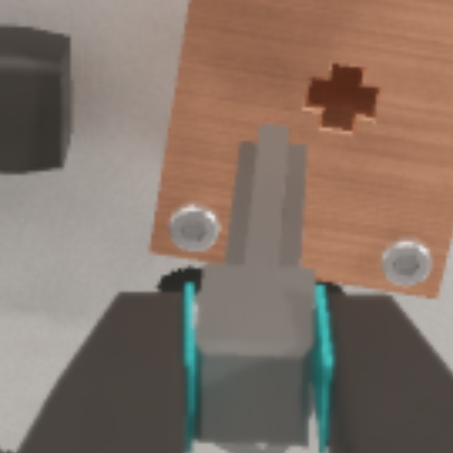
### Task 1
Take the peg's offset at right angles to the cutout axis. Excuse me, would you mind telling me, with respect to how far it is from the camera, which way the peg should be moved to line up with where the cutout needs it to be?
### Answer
Nearer the camera

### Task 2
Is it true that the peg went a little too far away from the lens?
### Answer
Yes

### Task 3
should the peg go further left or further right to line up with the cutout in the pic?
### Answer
further right

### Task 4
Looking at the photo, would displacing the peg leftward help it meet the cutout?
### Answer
No

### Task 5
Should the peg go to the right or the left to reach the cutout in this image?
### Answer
The right

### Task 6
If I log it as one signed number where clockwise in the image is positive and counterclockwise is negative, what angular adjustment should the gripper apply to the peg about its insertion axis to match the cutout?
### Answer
8°

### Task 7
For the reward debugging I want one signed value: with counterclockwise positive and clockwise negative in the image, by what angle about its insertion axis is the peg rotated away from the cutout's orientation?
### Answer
8°
